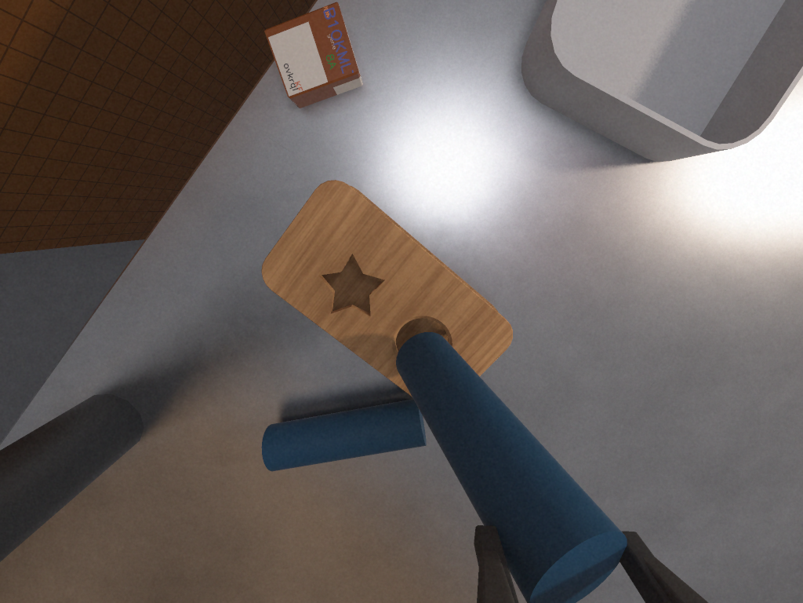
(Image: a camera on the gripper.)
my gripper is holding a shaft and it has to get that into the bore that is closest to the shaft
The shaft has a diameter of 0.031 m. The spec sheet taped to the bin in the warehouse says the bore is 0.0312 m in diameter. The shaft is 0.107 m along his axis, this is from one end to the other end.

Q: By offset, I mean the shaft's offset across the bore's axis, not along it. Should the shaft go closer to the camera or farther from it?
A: Closer

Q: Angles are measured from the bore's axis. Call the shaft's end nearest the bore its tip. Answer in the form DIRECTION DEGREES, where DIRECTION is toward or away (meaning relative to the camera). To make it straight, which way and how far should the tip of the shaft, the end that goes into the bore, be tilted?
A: away 11

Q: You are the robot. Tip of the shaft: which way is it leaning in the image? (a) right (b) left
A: b
